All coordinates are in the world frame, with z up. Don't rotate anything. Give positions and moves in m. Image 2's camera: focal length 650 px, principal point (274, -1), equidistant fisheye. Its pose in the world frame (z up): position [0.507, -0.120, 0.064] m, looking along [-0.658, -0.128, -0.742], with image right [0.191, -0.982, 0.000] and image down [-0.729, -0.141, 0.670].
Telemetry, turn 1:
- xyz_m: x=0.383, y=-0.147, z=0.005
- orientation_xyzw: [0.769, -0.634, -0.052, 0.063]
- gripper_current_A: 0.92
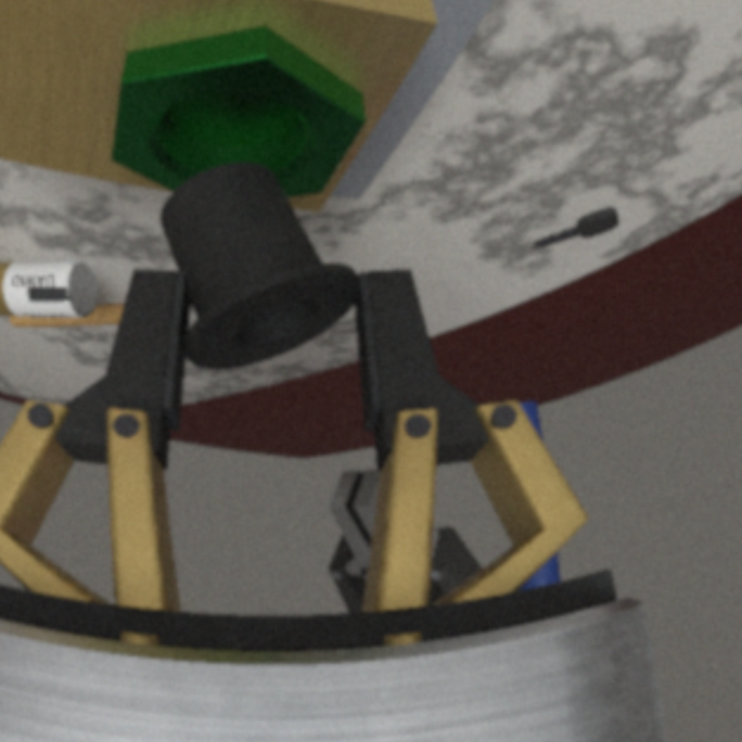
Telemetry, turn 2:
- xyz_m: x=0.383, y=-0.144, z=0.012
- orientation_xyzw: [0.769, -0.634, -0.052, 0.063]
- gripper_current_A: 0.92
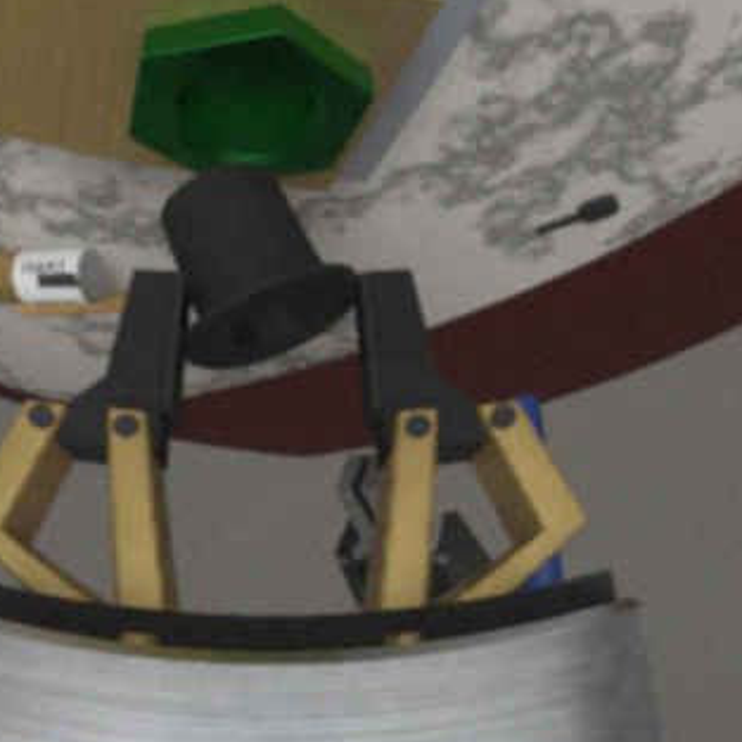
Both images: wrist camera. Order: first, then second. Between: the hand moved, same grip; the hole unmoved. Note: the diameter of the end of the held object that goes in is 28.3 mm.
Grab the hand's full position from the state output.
x=0.383, y=-0.144, z=0.012
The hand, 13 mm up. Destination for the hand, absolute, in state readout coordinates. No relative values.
x=0.383, y=-0.144, z=0.025
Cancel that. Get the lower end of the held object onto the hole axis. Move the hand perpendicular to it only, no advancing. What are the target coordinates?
x=0.397, y=-0.147, z=0.012
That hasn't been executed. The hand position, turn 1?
x=0.383, y=-0.147, z=0.005
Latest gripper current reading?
0.92 A
